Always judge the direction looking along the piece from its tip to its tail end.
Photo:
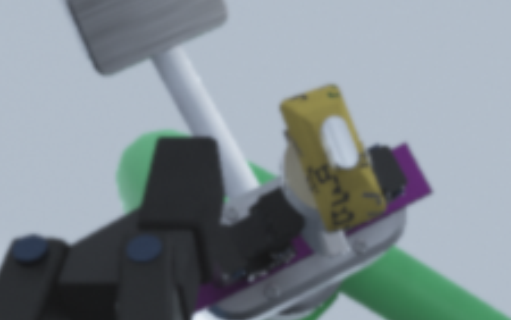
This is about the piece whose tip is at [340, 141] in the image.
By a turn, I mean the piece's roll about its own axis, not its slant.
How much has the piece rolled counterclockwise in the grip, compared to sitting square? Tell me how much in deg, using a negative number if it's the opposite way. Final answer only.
-7

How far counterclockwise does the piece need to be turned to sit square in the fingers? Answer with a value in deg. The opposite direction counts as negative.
7
